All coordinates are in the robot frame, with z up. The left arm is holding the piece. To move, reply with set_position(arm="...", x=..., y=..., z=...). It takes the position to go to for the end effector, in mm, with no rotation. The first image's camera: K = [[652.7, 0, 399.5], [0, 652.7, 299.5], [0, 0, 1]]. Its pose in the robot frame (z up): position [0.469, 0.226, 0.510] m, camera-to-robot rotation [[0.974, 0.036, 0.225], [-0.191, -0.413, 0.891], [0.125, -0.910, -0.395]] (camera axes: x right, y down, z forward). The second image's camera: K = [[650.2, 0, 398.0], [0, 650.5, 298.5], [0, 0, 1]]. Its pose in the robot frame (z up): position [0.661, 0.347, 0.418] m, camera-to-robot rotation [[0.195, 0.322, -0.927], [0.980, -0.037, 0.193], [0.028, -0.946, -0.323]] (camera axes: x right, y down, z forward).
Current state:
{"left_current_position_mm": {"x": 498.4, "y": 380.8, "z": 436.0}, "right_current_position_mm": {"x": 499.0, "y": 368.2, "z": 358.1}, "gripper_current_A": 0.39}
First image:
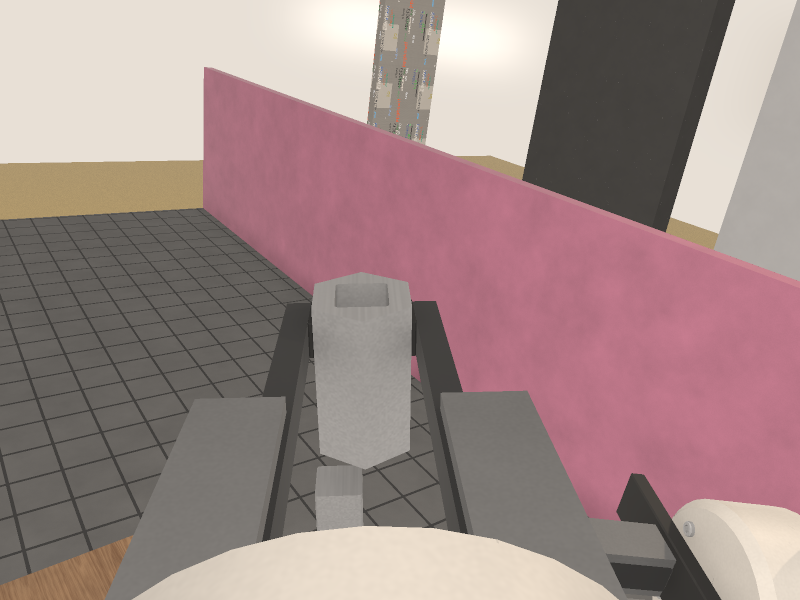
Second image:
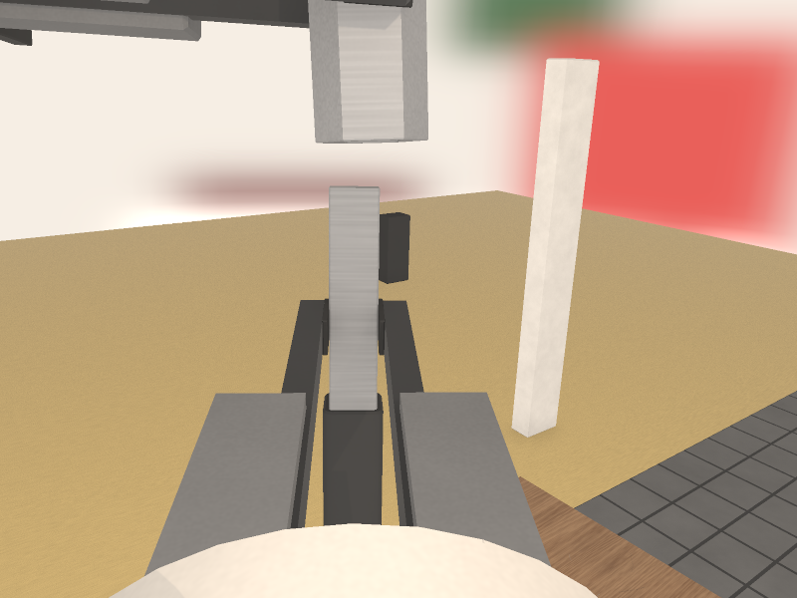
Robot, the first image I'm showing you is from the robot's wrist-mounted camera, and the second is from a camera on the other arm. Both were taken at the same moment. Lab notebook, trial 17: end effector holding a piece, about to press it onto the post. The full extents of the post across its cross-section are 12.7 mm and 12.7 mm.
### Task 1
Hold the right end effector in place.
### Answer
set_position(arm="right", x=499.0, y=368.2, z=358.1)
